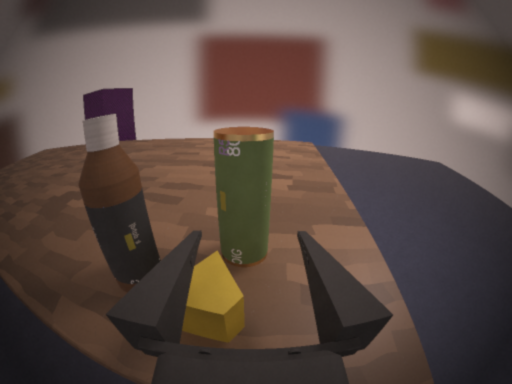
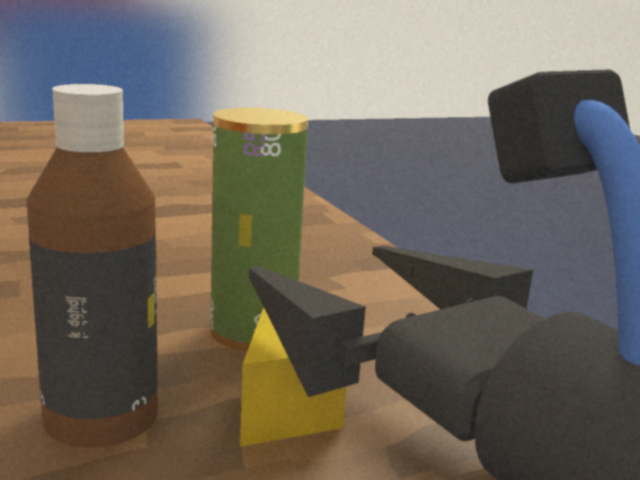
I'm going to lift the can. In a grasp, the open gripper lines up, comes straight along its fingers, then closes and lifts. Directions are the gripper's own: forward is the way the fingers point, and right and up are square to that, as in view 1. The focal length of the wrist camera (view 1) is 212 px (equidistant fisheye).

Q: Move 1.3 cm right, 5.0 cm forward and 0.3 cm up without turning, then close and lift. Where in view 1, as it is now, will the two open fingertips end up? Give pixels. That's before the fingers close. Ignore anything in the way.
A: (225, 200) and (300, 200)

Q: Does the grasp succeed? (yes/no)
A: no

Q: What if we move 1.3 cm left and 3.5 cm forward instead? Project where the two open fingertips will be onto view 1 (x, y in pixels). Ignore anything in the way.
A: (195, 209) and (275, 210)

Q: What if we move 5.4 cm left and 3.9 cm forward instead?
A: (156, 206) and (229, 208)

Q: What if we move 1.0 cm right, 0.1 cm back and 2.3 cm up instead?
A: (212, 206) and (315, 207)

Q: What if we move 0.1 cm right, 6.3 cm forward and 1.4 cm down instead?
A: (215, 208) and (284, 209)
